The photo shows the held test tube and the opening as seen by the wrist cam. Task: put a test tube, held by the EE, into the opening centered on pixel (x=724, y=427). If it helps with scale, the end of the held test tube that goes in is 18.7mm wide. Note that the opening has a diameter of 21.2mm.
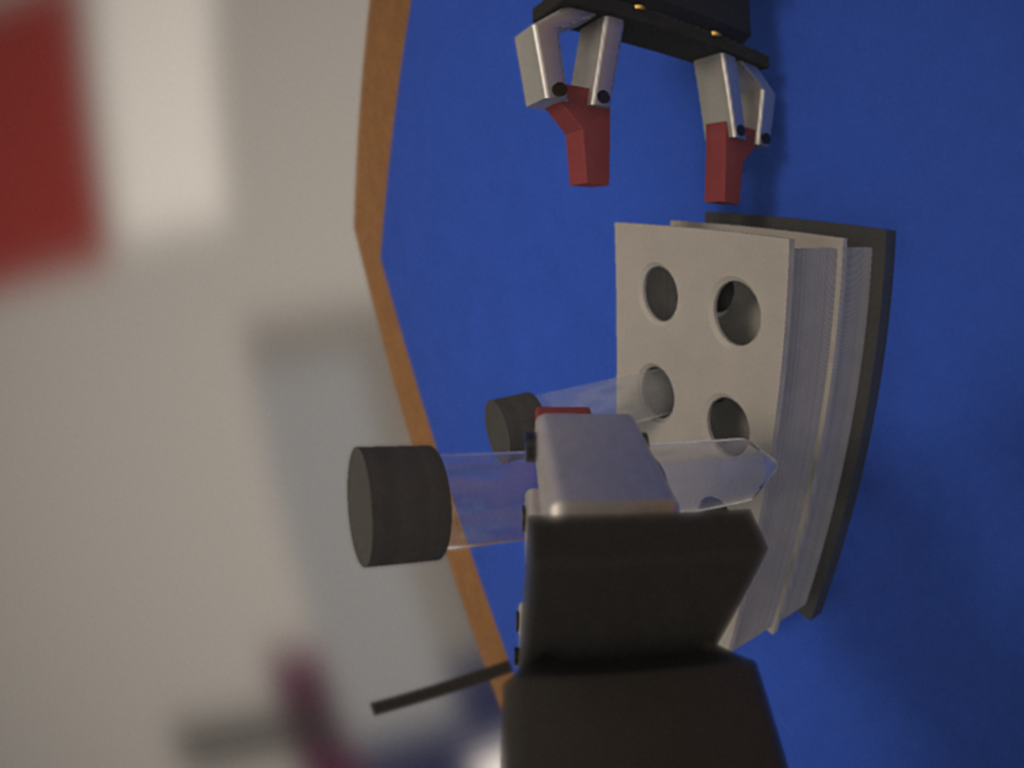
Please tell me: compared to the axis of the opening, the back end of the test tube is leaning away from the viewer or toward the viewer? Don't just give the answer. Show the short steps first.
If it were straight, the test tube would be seen about 44° from end-on
It's seen about 35° from end-on
Its back end leans 44 - 35 = 9° toward the viewer, so its tip points away from the viewer
Answer: Toward
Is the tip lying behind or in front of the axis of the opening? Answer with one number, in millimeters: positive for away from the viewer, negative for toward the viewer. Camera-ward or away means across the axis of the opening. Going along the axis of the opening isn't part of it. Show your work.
Tip at (771, 465), opening at (724, 427)
Gap along the axis ≈ 3.7 mm
Pushed straight in, it lands at (779, 462)
Its miss has a component of 40.0 px toward the viewer
Scale that way ≈ 2.08 px/mm
Offset = 40.0 / 2.08 = 19.2 mm
Answer: -19.2
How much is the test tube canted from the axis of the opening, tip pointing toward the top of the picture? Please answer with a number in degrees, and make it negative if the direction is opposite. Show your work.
Tip at (771, 465)
50 mm back along its center line: (658, 481)
If it were straight, that would be at (645, 517)
The difference has a component of 30.7 px toward the top of the picture
At about 3.9 px/mm, that's 30.7 / 3.9 = 7.9 mm
Its back end leans asin(7.9 / 50) = 9° that way, so its tip points toward the bottom of the picture
Answer: -9
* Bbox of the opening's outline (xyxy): [704, 397, 746, 457]
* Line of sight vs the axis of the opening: 48°
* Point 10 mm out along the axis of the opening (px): (704, 434)
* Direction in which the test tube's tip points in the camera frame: [0.89, 0.01, 0.46]
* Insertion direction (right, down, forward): [0.91, -0.19, 0.36]
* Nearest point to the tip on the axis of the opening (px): (717, 430)
